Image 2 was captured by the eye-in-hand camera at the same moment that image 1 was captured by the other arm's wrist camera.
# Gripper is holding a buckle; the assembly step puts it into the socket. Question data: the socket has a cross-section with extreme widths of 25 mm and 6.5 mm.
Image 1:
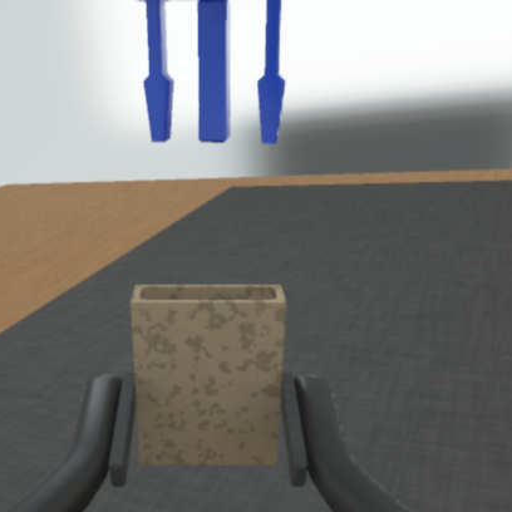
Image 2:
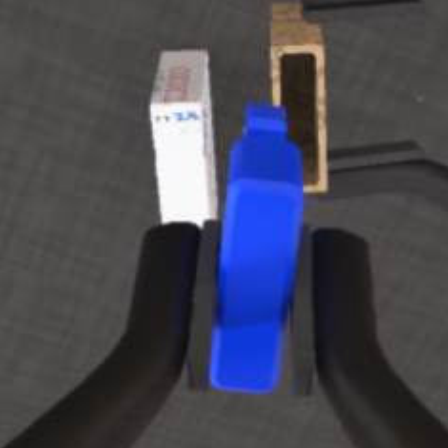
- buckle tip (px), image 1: [214, 140]
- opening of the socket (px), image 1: [208, 293]
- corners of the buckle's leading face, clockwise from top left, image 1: [150, 142], [158, 138], [277, 139], [275, 144]
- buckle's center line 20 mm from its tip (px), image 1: [214, 12]
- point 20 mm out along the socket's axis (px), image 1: [208, 182]
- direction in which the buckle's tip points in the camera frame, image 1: [0.01, 0.90, 0.43]
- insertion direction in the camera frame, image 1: [0.00, 0.90, 0.43]
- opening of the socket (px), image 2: [299, 121]
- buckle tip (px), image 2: [258, 172]
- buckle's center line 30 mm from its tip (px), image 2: [255, 266]
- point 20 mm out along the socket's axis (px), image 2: [302, 162]
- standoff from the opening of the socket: 0.0260 m
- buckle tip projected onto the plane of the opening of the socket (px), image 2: [261, 117]
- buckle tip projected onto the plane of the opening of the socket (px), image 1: [214, 280]
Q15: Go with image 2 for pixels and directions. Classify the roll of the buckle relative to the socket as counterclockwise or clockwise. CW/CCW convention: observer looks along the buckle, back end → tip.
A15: clockwise
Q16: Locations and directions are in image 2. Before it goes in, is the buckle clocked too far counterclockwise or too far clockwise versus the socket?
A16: clockwise
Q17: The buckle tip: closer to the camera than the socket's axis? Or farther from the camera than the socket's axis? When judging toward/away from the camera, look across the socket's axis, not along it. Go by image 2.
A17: closer
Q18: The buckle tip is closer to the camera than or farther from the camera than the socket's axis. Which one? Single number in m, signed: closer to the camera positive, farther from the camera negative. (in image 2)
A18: 0.0009
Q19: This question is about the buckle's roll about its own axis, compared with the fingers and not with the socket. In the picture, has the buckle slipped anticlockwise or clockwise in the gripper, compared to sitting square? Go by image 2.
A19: clockwise
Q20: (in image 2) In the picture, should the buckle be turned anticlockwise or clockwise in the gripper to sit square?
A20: anticlockwise
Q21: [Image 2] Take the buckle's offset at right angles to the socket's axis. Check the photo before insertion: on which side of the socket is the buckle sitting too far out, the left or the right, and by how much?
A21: The left, 6.8 mm
